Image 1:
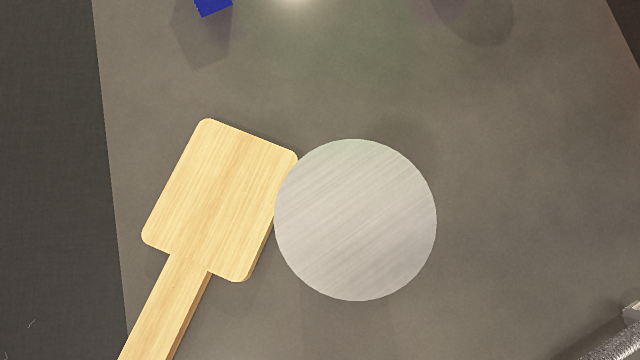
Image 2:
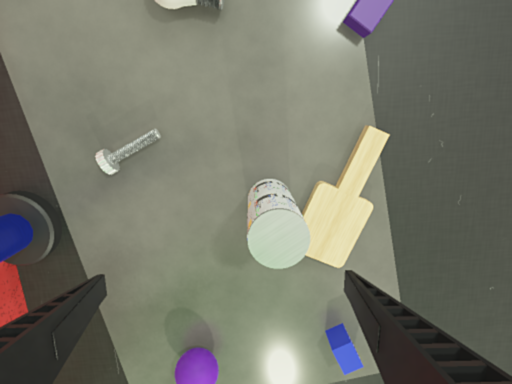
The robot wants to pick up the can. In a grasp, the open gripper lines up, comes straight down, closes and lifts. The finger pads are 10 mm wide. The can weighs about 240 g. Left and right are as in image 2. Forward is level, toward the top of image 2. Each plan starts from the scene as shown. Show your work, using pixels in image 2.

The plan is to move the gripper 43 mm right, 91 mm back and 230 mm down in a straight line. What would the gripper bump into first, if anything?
Path of the gripper's tip: (226, 282) to (277, 254)
Height above the table: 268 mm to 39 mm
Nothing is in the way.
Answer: Nothing

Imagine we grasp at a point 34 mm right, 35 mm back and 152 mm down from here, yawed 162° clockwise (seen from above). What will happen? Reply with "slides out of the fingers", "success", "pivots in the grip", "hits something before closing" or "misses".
Open fingertips: (223, 249) and (329, 215)
Their height above the table: 116 mm
Way in: clear.
The fingers overlap it by 18 mm from their tips.
Width at the pads: 52 mm
Once gripped, the pads press on it head-on.
Weight: about 240 g
Center of mass: (273, 215), 1 mm horizontally from the middle of where it's gripped
The pads can hold that.
Answer: success
